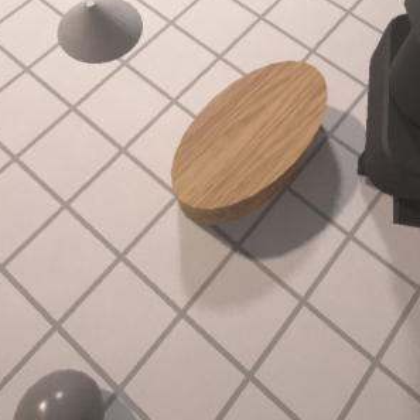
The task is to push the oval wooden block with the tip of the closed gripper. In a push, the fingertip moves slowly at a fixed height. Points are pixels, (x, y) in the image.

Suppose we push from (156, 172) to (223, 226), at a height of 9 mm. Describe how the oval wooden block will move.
It slides, and turns counterclockwise by about 35° (seen from above).

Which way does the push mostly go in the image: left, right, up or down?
right
